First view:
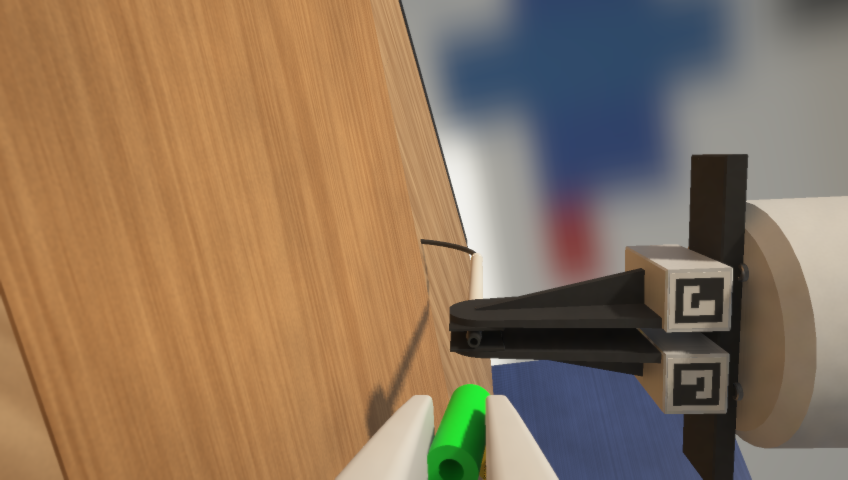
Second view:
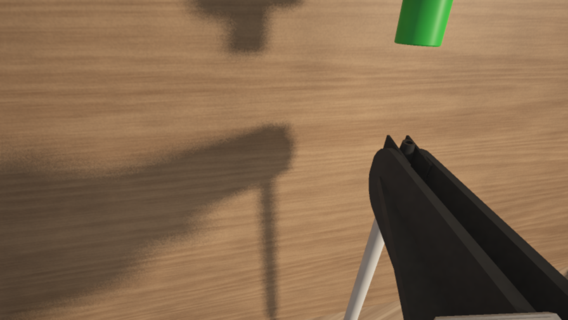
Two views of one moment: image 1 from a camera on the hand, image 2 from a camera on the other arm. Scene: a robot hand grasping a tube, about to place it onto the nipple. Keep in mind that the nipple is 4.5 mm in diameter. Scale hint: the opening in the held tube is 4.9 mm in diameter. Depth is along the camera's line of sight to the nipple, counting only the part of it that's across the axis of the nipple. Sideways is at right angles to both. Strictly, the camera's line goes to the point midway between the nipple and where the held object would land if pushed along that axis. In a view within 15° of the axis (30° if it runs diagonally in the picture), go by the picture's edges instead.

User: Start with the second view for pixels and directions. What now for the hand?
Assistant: Tilt the tube's back end 3° right and 7° to the near side, pivoting on its leading end. Move the tube 5 mm right and 3 mm to the far side. Then guide it straight on.
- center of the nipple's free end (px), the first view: (473, 341)
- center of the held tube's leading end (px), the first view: (472, 404)
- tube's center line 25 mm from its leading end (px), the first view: (453, 464)
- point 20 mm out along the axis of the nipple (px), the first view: (472, 370)
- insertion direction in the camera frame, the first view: [0.11, -0.16, 0.98]
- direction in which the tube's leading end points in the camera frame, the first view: [0.23, -0.16, 0.96]
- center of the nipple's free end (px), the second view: (408, 142)
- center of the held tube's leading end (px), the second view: (416, 44)
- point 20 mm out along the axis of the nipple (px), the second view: (432, 71)
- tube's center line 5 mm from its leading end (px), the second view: (422, 21)
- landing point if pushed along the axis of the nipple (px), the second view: (388, 141)
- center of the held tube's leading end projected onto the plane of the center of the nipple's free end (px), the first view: (473, 361)
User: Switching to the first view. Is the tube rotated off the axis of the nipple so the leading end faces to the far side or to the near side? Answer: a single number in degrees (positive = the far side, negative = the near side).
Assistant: 0
